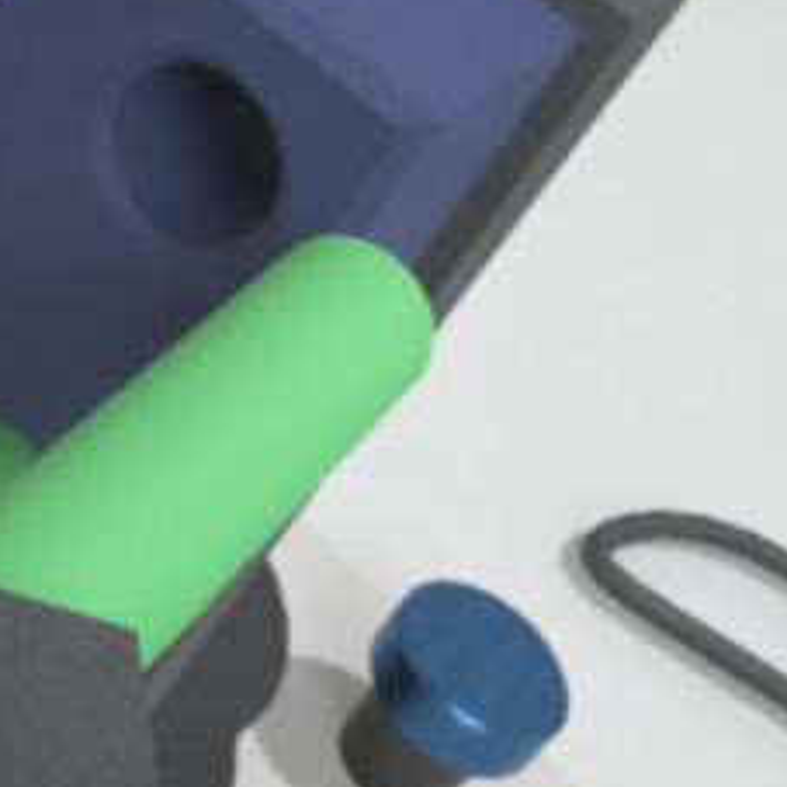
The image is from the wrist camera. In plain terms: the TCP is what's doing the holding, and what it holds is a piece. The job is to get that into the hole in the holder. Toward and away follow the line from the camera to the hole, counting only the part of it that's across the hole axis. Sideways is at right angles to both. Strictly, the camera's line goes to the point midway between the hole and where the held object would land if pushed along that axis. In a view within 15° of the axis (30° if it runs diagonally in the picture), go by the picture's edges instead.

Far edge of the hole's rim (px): (122, 204)
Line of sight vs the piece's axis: 35 degrees
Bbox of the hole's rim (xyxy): [104, 65, 272, 252]
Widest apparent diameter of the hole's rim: 197 px
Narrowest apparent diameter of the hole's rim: 159 px
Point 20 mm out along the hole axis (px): (35, 242)
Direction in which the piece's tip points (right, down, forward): [0.56, -0.32, 0.77]
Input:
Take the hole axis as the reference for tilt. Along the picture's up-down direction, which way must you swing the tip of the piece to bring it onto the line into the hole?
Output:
Downward
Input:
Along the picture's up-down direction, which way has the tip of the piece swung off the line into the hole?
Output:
Upward
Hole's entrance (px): (185, 160)
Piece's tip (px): (349, 319)
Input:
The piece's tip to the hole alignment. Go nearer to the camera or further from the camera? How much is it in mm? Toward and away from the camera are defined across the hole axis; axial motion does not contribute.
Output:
Further, 8.8 mm
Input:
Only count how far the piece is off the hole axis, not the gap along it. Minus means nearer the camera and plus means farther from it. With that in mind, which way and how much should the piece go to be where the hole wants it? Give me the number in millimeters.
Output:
+8.8 mm
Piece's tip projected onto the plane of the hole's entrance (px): (388, 290)
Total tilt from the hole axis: 3 degrees
